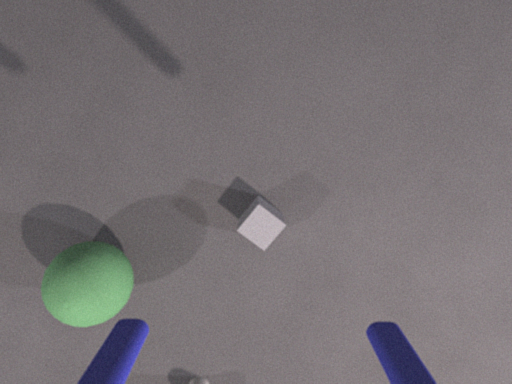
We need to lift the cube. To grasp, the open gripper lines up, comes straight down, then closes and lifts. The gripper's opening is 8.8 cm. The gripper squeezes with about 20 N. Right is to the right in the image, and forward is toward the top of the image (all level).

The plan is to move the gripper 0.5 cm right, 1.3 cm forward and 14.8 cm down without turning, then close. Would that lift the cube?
No.

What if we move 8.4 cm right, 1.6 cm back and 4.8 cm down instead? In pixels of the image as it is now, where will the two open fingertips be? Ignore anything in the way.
(327, 296) and (483, 298)
